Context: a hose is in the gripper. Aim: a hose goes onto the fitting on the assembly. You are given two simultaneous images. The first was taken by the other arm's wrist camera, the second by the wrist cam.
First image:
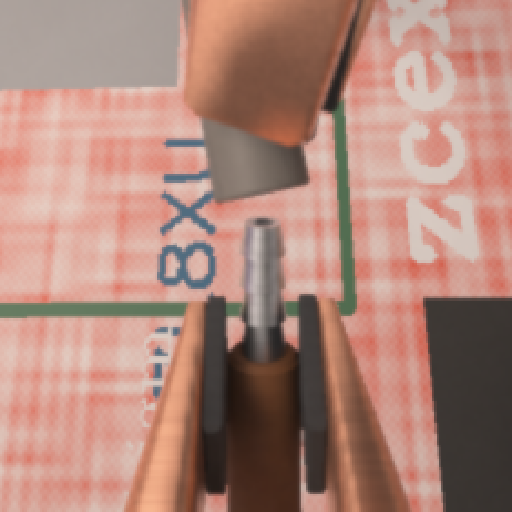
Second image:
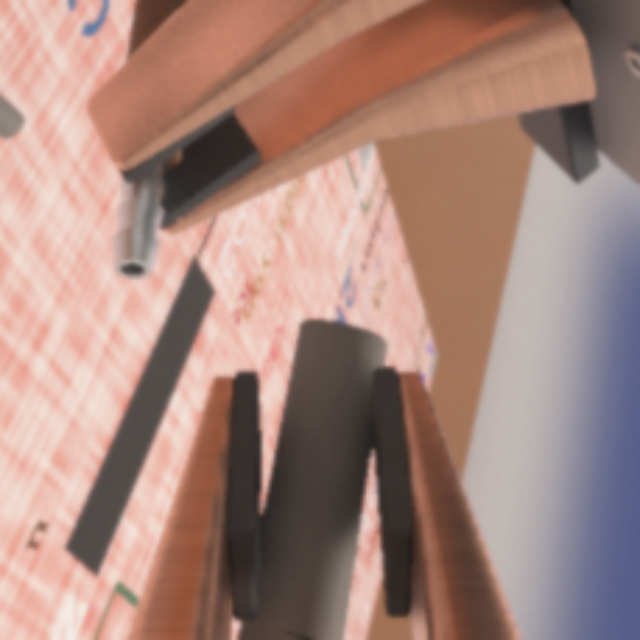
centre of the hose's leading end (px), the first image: (262, 194)
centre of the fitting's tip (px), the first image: (262, 222)
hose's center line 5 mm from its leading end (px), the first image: (252, 139)
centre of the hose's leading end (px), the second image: (344, 331)
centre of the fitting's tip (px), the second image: (132, 269)
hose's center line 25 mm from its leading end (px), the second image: (292, 630)
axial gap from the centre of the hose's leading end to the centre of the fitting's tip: 11 mm
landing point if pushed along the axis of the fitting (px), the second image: (339, 236)
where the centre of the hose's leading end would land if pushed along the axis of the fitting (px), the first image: (263, 312)

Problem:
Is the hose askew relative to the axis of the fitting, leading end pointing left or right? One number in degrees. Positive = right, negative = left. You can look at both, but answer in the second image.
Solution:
12

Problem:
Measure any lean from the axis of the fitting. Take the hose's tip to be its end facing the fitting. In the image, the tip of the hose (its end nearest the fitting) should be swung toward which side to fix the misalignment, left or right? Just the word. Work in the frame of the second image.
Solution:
left

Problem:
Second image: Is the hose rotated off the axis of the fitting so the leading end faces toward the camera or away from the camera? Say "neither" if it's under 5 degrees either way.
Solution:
toward

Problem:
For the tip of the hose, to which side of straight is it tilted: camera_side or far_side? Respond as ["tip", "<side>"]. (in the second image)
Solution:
["tip", "camera_side"]

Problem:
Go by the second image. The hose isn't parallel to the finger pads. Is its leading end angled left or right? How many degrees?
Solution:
right, 13 degrees

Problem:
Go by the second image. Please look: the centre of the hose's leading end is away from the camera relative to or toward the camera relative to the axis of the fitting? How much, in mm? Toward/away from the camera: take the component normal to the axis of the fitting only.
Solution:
toward, 8 mm

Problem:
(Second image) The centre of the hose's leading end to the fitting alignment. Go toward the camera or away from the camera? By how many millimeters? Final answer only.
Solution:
away, 8 mm

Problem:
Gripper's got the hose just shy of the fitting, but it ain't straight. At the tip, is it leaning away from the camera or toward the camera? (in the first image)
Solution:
Toward

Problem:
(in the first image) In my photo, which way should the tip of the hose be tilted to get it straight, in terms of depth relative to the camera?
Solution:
Away from the camera

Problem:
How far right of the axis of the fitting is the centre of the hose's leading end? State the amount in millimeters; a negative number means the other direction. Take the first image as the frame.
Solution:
0
